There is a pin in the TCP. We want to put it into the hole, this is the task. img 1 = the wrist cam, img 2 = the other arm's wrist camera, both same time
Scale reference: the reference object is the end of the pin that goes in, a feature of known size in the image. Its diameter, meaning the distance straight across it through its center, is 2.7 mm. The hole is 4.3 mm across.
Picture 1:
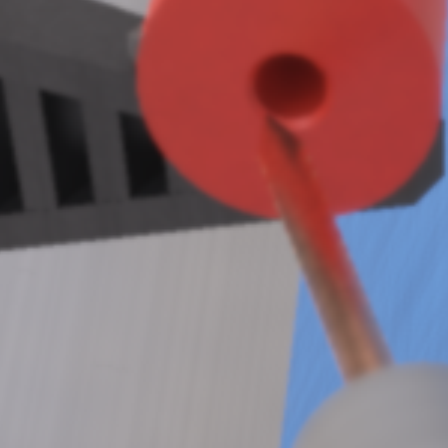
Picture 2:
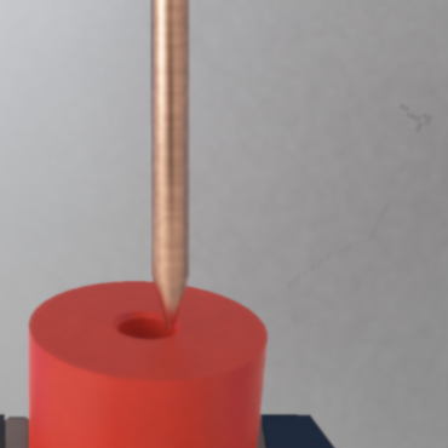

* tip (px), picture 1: (266, 116)
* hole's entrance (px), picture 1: (289, 90)
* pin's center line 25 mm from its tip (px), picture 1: (368, 369)
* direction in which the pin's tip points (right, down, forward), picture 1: [-0.28, -0.69, 0.67]
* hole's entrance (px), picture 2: (146, 324)
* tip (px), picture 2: (170, 330)
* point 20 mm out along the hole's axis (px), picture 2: (158, 51)
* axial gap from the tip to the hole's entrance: 0 mm
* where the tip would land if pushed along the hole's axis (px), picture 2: (170, 332)
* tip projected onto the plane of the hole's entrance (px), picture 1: (267, 114)
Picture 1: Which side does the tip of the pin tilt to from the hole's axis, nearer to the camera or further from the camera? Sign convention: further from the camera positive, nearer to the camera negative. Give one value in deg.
+4
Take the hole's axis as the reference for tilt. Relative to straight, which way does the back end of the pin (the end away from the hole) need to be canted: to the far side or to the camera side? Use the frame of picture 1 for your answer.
Far side
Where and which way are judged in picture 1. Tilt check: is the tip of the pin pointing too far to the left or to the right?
left
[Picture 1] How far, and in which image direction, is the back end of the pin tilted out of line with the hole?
17° to the right
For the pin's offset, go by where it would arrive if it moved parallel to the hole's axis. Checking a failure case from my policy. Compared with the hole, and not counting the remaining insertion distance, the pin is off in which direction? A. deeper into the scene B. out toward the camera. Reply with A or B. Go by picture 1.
A
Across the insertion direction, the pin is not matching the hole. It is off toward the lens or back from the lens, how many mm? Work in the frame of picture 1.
Back from the lens, 2 mm.
